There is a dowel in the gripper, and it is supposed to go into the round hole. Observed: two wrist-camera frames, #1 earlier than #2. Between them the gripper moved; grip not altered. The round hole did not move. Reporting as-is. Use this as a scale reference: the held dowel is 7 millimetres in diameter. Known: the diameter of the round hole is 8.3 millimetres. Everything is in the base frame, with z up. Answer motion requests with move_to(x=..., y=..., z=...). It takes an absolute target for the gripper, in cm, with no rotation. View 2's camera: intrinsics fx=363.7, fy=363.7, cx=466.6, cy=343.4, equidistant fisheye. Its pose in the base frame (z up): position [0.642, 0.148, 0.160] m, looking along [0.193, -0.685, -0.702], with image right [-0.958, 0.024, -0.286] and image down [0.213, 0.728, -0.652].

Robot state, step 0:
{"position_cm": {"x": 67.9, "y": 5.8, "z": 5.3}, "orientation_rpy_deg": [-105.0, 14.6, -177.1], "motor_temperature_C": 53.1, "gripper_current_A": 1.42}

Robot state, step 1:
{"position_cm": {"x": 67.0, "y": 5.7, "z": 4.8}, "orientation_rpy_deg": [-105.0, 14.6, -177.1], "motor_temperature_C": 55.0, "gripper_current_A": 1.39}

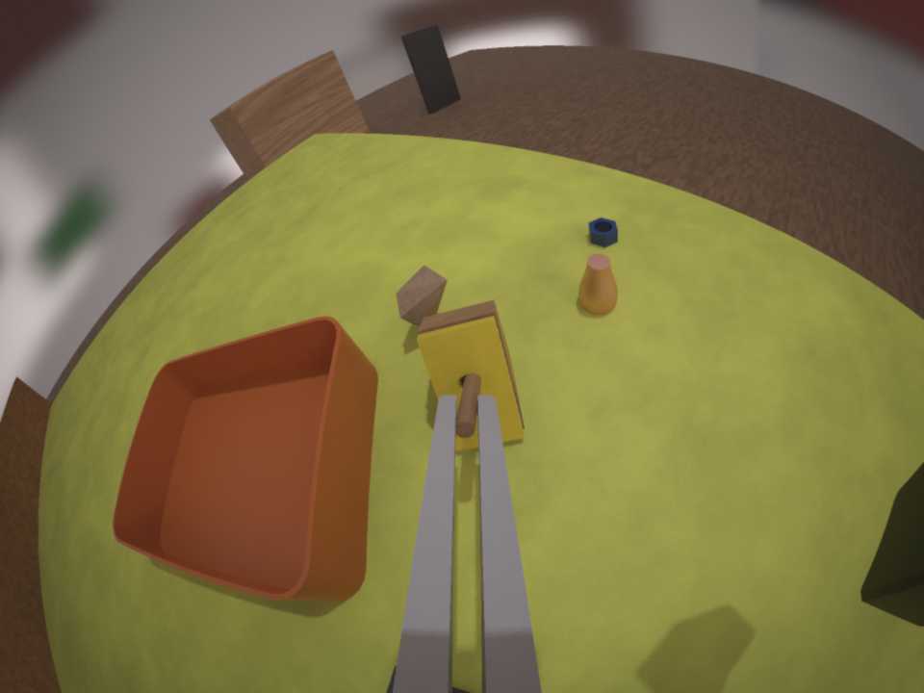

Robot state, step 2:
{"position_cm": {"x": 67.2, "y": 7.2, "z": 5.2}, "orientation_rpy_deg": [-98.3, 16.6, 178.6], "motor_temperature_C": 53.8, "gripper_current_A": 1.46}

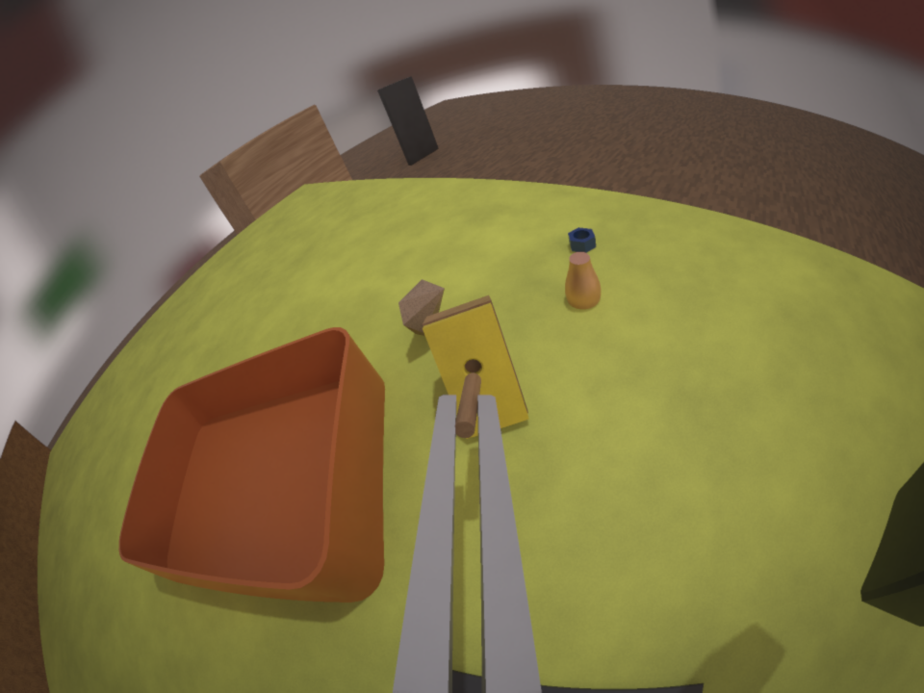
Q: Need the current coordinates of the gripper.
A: {"x": 67.2, "y": 7.2, "z": 5.2}
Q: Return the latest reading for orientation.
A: [-98.3, 16.6, 178.6]
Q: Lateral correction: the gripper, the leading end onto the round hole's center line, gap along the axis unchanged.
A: move_to(x=67.2, y=7.2, z=5.2)
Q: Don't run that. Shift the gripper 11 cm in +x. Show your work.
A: Now at {"x": 67.2, "y": 7.2, "z": 5.2}
Move by {"x": 11.0, "y": 0.0, "z": 0.0}
x: 67.2 + 11.0 = 78.2
y: 7.2 + 0.0 = 7.2
z: 5.2 + 0.0 = 5.2
Final answer: move_to(x=78.2, y=7.2, z=5.2)
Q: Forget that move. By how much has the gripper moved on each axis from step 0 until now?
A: {"x": -0.7, "y": 1.4, "z": -0.1}
